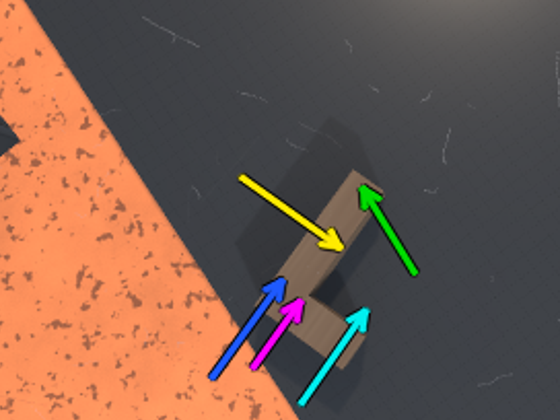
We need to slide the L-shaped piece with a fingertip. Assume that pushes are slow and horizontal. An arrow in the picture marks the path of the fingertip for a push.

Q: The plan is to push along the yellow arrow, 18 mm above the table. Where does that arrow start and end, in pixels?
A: From (242, 177) to (339, 247)

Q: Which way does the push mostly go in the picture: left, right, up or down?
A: right

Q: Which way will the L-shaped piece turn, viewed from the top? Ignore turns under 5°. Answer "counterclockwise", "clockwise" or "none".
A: clockwise
